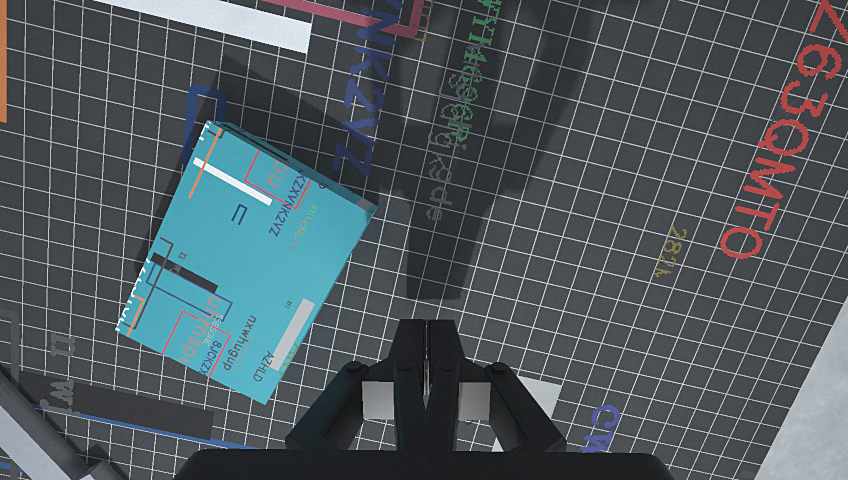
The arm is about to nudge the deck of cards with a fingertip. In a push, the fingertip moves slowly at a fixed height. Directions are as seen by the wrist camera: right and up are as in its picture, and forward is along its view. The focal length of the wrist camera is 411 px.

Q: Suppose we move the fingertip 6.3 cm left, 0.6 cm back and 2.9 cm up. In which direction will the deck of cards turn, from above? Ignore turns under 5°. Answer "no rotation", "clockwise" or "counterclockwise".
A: counterclockwise

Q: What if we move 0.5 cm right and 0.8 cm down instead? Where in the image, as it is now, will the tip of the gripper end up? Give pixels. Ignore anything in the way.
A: (440, 355)

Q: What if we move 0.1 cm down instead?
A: (427, 336)
